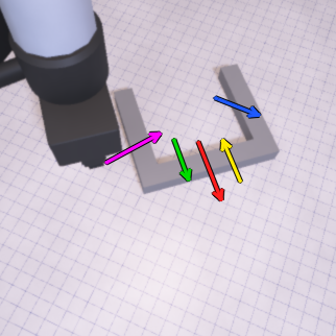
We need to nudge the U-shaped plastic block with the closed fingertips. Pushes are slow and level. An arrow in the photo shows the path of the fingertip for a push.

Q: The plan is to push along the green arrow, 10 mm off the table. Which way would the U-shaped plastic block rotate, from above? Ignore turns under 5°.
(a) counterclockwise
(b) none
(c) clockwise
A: a
